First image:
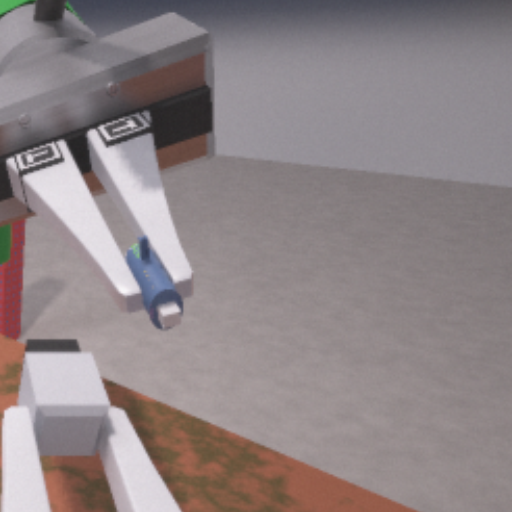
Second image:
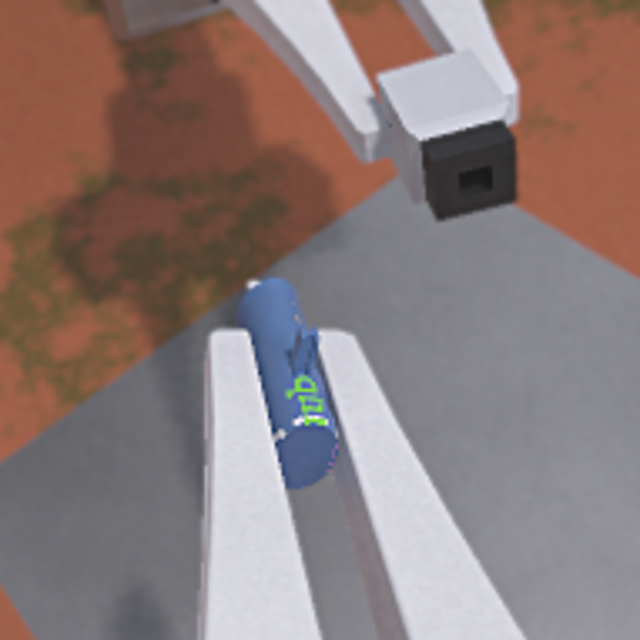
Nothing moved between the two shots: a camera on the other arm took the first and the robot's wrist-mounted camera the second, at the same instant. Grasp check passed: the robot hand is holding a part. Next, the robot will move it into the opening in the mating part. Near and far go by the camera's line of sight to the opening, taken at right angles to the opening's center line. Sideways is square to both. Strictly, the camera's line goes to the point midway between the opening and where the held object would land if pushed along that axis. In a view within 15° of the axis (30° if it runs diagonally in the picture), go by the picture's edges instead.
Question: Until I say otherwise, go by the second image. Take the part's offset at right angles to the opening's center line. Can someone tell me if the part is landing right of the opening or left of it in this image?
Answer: It's landing left of it.
